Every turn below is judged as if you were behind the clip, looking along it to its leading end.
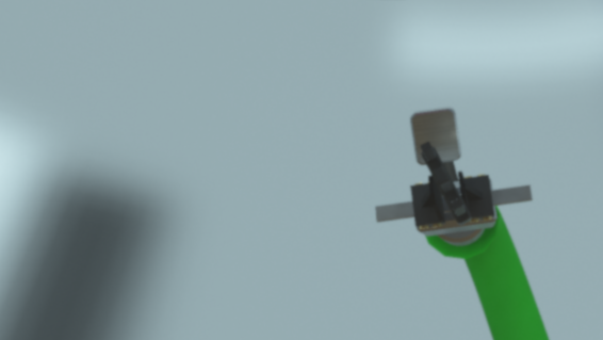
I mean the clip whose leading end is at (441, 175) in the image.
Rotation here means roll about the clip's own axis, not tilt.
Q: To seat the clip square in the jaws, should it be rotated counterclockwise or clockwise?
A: Counterclockwise

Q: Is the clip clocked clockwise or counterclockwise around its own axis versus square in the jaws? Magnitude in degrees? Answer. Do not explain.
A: Clockwise, 20°
